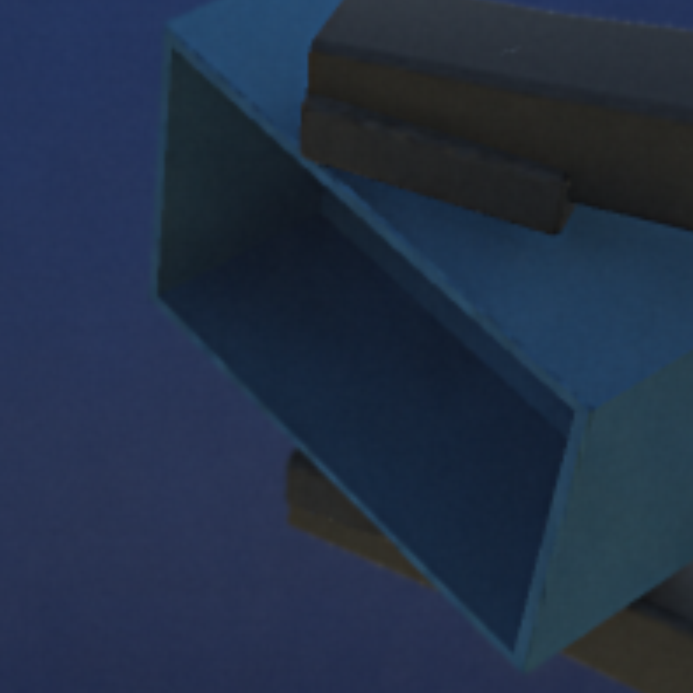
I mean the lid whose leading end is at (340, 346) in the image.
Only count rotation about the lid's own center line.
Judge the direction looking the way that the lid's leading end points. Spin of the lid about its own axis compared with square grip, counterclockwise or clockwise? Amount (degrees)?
counterclockwise, 4.3 deg
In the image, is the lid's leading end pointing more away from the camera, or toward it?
toward
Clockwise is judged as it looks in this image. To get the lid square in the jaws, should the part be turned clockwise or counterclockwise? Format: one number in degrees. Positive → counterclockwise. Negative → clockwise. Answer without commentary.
4.3
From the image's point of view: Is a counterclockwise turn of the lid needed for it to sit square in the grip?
yes
